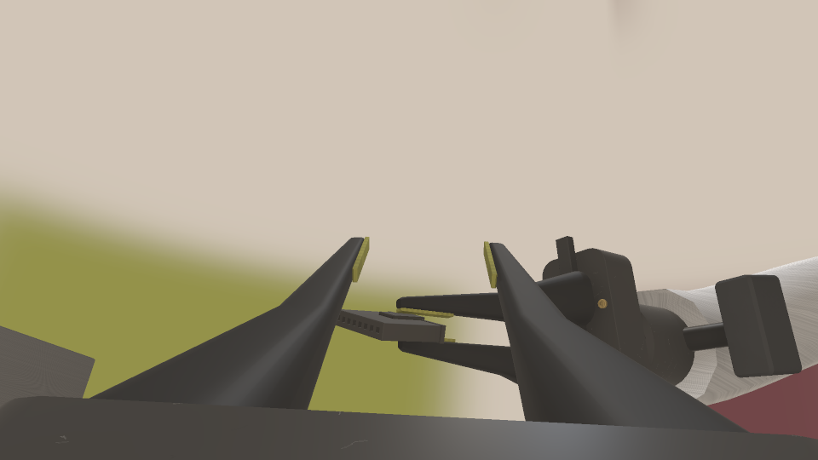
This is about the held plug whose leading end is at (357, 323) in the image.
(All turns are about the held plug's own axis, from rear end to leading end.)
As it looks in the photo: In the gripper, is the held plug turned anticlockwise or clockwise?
Clockwise
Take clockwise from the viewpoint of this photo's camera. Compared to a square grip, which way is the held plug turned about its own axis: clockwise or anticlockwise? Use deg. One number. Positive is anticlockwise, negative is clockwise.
-19
